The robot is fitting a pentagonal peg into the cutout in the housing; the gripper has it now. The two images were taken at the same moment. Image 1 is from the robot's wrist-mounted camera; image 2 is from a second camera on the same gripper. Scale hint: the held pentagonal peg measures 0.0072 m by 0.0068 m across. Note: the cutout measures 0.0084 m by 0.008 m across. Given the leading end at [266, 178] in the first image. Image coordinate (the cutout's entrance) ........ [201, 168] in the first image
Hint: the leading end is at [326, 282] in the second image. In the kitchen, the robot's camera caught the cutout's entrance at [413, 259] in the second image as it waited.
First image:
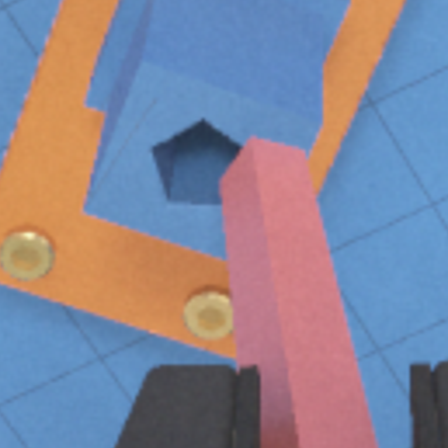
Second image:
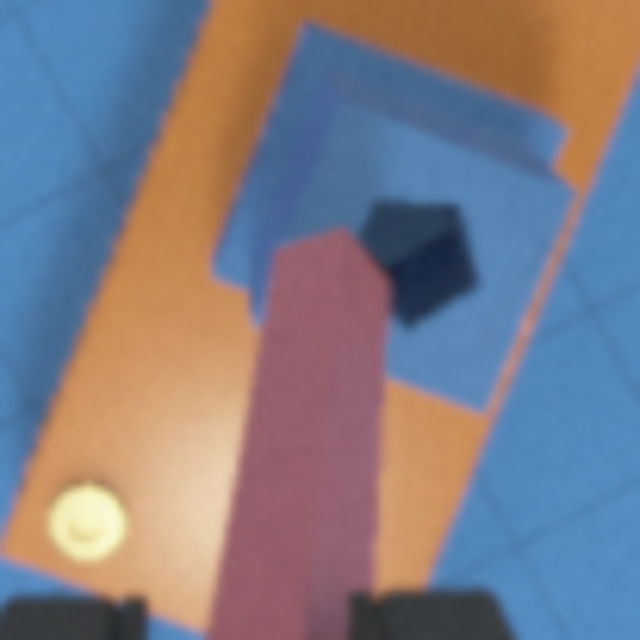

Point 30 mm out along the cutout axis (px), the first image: [172, 399]
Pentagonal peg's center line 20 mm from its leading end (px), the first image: [283, 276]
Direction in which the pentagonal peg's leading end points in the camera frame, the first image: [-0.08, -0.20, 0.98]
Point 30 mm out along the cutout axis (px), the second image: [465, 375]
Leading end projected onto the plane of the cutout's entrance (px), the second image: [324, 273]
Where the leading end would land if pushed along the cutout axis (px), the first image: [267, 159]

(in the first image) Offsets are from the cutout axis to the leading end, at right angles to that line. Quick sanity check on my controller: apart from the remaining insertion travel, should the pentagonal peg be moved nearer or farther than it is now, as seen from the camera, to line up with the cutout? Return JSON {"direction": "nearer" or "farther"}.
{"direction": "farther"}

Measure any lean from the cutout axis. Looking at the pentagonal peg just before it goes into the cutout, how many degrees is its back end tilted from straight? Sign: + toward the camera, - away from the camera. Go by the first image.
+11.4°

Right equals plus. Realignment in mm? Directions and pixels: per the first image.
-5.4 mm

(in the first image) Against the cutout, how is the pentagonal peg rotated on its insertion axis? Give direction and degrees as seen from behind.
Anticlockwise 22.6°

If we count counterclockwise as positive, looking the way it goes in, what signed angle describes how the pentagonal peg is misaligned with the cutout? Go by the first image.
22.6°

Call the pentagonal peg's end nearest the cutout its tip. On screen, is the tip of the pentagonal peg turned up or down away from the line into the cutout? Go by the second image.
up

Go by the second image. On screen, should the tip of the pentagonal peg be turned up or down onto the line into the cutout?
down
